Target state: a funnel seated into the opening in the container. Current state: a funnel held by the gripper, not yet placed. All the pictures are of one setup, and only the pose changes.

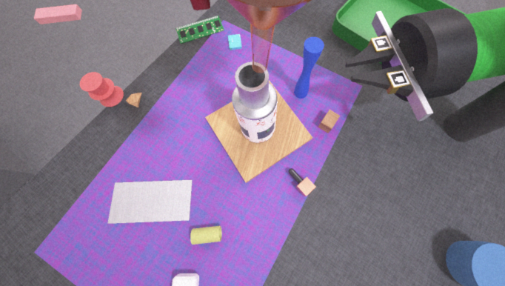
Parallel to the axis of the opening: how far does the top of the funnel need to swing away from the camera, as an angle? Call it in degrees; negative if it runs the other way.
0.0

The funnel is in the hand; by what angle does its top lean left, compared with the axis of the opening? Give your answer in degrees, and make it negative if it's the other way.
-4.2
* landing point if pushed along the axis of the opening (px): x=260, y=72

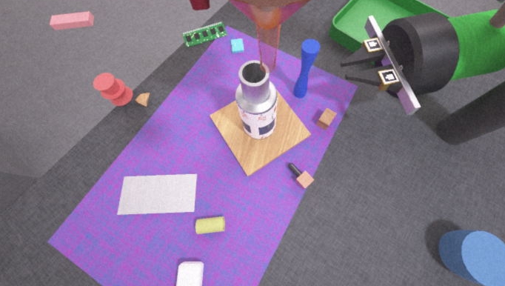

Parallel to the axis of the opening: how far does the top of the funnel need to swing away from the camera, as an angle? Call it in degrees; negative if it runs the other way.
1.2

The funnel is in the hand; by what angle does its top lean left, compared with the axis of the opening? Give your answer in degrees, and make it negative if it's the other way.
-0.6
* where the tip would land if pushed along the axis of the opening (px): x=268, y=83

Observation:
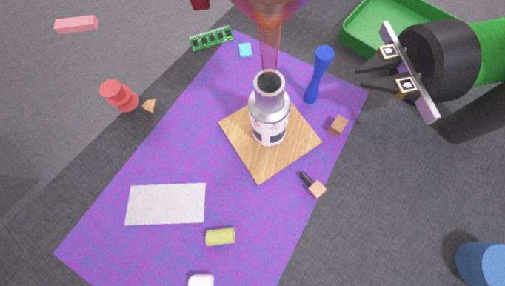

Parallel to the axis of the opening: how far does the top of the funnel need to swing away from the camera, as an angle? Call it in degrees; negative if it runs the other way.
0.0

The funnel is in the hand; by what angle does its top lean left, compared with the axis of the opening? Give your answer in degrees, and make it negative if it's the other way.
0.0
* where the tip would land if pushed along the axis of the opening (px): x=269, y=82

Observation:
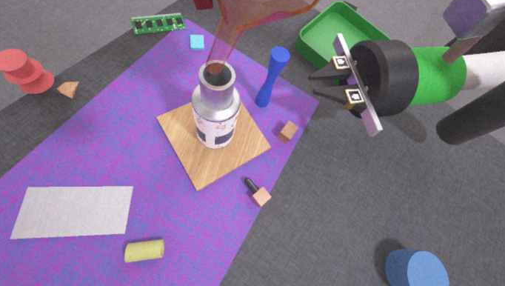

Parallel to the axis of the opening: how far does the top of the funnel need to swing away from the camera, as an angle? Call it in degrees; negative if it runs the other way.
-0.8

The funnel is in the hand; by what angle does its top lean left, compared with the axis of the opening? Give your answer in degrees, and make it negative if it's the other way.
-15.0
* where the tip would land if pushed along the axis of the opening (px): x=213, y=72

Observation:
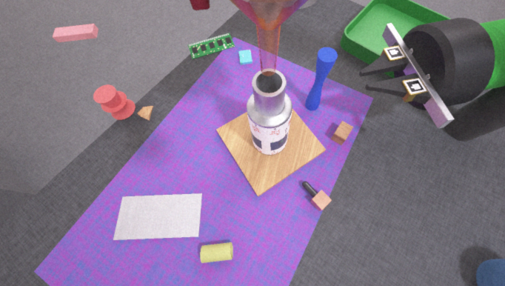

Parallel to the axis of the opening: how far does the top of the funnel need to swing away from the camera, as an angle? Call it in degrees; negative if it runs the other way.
2.4

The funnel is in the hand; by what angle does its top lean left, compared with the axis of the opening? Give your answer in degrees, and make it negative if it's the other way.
-0.8
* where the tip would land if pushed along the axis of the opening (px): x=268, y=77

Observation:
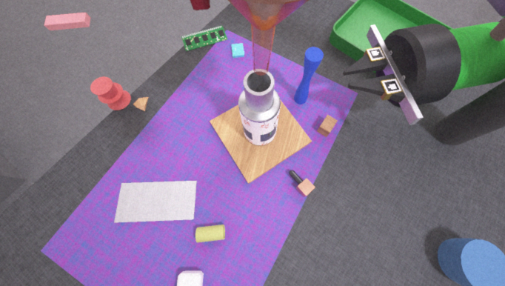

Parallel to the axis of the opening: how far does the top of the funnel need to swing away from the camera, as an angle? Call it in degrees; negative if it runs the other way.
-0.2

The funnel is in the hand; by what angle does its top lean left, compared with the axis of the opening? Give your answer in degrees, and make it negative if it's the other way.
-2.3
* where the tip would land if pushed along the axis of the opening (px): x=261, y=86

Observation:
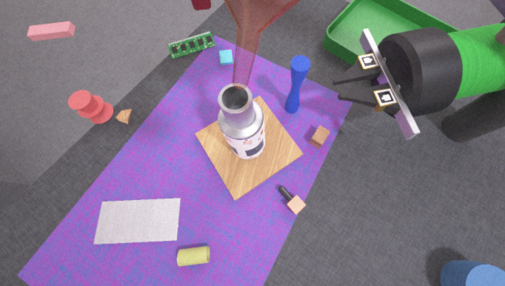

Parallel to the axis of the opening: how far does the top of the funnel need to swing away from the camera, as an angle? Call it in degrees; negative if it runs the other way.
-9.2

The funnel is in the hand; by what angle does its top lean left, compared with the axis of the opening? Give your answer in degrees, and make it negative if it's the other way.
-16.1
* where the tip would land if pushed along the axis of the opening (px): x=242, y=94

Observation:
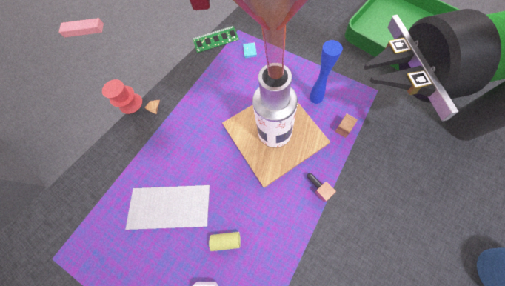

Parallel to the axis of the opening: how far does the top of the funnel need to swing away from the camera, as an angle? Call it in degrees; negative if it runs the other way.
-2.2

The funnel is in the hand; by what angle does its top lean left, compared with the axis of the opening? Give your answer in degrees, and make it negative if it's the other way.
1.8
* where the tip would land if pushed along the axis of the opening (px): x=275, y=80
